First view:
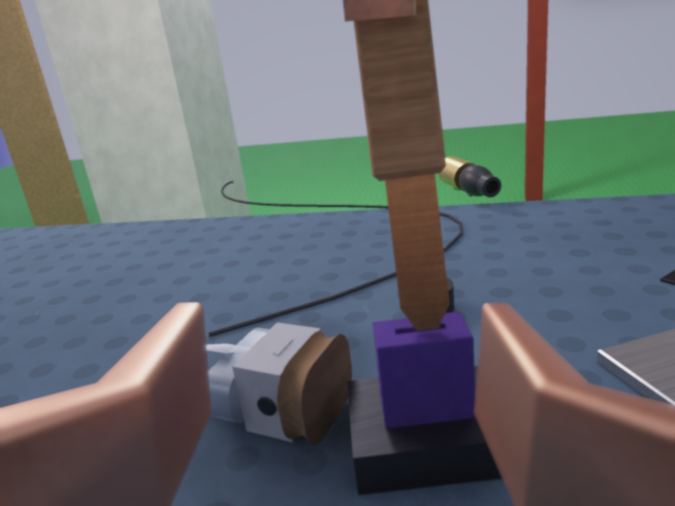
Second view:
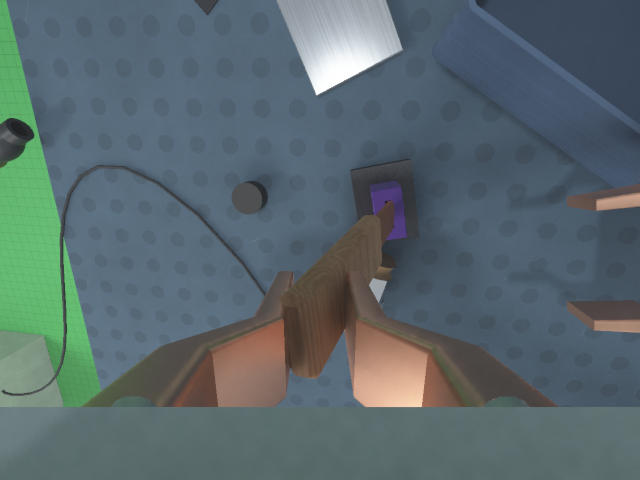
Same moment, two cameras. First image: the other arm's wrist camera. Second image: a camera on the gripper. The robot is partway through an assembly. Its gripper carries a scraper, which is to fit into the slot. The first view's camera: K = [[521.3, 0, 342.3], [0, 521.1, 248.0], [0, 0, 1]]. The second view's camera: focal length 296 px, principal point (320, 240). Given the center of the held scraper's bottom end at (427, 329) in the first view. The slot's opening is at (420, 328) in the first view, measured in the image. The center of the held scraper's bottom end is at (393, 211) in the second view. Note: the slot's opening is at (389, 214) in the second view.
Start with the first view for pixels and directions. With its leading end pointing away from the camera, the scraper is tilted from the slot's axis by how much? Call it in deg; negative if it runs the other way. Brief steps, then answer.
If it were straight, the scraper would be seen about 59° from end-on
It's seen about 75° from end-on
Its tail end leans 75 - 59 = 16° away from the camera, so its leading end points toward the camera
Answer: -16
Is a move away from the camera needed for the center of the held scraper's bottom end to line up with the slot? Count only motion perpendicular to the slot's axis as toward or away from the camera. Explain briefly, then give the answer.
The first view: leading end at (427, 329), slot at (420, 328)
The second view: leading end at (393, 211), slot at (389, 214)
Let g be the gap along the axis, d the offset away from the first view's camera, and s the offset to the right in the first view
s ≈ 2.2 mm
In the first view it looks -0.2 mm out along the axis: 0.86 g + 0.52 d = -0.2
In the second view it looks 2.8 mm across the axis (right is positive): -0.92 d + 0.4 s = 2.8
Solving: g = 1.0 mm, d = -2.1 mm
Answer: yes
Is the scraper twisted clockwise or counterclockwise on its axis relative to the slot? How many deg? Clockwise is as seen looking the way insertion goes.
6° clockwise
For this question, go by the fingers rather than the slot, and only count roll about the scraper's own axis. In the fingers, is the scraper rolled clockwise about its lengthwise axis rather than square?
no
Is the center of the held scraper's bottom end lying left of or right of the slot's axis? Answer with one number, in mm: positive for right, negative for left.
2.2
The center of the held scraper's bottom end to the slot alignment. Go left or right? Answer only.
left
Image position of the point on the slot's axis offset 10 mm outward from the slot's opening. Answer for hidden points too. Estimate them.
(418, 302)
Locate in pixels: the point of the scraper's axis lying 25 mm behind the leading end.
(418, 254)
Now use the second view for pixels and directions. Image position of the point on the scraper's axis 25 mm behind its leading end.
(384, 223)
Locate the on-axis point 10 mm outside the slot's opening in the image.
(391, 218)
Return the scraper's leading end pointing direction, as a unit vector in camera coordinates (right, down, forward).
[0.40, -0.33, 0.86]
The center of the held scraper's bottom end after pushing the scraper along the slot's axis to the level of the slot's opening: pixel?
(393, 211)
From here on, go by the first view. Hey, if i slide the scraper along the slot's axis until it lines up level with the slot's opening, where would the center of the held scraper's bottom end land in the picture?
(427, 331)
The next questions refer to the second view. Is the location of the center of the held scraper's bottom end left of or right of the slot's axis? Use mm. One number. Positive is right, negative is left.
2.0
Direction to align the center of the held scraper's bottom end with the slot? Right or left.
left
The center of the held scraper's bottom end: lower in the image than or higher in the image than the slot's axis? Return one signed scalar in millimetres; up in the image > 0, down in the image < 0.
2.3
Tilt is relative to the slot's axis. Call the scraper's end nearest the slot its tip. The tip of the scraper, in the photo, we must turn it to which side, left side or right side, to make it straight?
left
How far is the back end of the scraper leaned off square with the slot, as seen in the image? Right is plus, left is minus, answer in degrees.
-16°
